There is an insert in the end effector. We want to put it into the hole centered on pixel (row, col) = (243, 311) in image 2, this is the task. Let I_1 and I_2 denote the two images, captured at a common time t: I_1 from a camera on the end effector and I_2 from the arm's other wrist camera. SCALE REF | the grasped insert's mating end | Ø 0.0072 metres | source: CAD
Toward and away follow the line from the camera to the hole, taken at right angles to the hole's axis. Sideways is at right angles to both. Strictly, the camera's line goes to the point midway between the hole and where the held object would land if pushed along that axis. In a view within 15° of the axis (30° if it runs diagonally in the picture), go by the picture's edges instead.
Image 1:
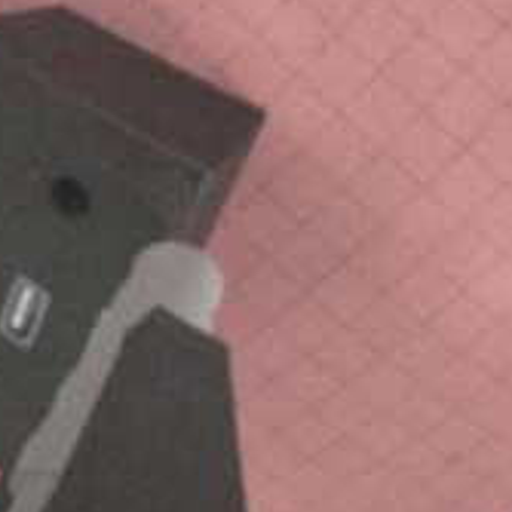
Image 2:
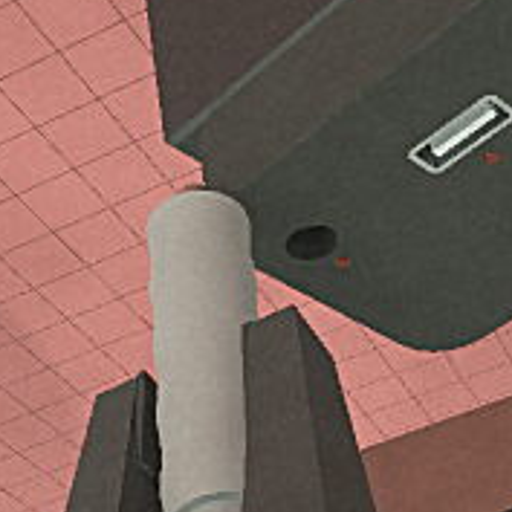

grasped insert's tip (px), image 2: (195, 200)
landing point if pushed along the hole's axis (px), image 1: (190, 255)
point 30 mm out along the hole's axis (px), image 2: (350, 428)
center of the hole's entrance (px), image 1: (69, 198)
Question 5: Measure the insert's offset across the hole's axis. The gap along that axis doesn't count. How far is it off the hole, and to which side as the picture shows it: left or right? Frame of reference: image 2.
14 mm to the left
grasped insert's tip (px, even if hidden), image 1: (186, 260)
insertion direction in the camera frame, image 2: [-0.14, -0.80, 0.58]
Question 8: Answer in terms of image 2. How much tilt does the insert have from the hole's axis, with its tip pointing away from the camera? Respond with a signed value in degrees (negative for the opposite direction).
8
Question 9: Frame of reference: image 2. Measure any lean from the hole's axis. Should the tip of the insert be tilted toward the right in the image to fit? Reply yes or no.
no
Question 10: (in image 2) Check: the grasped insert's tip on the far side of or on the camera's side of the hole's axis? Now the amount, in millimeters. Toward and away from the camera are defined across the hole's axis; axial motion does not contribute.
15 mm to the camera's side
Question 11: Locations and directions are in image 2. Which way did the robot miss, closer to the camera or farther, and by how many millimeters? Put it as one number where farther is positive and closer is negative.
-15 mm
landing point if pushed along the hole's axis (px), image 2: (193, 188)
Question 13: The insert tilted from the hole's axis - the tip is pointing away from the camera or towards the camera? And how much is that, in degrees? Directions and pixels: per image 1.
1 deg towards
